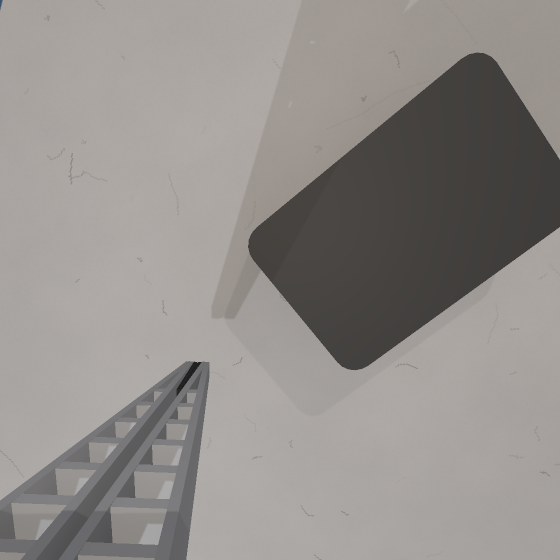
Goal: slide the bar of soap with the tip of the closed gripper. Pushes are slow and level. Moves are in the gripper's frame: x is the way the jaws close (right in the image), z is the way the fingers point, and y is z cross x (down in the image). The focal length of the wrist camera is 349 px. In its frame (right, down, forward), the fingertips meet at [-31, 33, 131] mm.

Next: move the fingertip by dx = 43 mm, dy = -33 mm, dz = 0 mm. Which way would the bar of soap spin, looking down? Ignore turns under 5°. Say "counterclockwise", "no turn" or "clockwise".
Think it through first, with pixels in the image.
The push goes from [198, 367] to [315, 284].
In the image, it goes mostly right.
The center of mass is at [397, 223].
The push's line passes through the center of mass.
Pushing right, through the center of mass, slides it with almost no turn.
Answer: no turn
